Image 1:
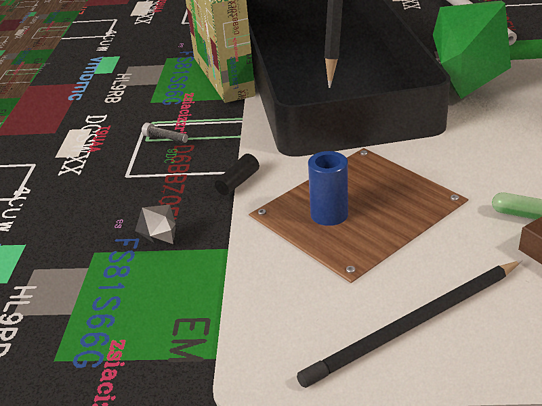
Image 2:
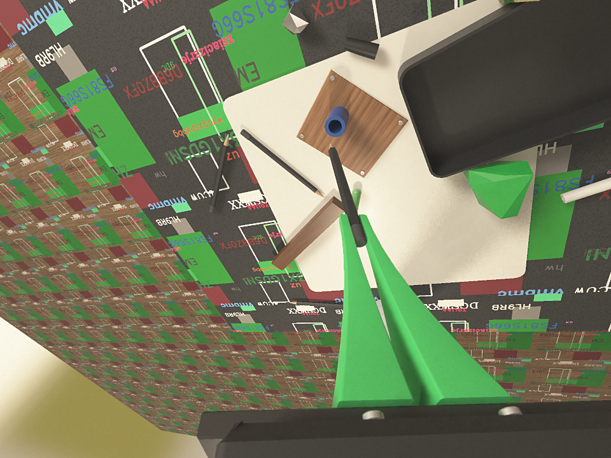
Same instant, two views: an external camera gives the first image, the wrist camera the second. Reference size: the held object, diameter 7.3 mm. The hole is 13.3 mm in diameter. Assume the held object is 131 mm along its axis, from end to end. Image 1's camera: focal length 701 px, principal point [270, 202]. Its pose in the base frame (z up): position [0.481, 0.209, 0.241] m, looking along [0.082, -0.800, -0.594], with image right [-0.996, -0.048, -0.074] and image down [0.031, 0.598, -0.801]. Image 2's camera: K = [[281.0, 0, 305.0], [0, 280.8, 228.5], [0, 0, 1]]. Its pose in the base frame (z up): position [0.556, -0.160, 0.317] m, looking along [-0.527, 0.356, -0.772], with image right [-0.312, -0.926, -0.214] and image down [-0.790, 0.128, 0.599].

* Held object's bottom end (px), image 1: [329, 87]
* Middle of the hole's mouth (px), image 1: [327, 161]
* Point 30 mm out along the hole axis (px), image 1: [326, 111]
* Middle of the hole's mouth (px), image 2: [335, 126]
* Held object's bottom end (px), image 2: [330, 144]
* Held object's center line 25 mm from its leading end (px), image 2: [334, 156]
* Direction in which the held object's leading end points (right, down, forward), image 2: [-0.05, -0.62, 0.78]
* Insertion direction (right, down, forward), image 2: [0.21, -0.60, 0.77]
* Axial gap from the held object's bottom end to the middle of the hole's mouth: 4.24 cm
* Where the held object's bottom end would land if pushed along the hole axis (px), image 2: [336, 128]
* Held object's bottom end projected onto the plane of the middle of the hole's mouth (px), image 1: [331, 160]
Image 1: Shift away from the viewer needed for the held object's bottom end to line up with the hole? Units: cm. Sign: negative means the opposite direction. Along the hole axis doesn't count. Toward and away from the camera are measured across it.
-0.11
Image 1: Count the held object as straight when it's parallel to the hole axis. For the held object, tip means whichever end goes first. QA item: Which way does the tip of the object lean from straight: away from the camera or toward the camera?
The tip leans 14.1° toward the camera.
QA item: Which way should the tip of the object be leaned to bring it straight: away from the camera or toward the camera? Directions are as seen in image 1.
The tip should be leaned 14.1° away from the camera.
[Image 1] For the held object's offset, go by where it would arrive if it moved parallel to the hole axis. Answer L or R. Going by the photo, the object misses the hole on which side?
R
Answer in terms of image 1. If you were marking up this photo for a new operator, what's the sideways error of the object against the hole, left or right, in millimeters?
Right, 2.0 mm
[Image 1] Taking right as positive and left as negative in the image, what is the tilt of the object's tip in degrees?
-5.3°
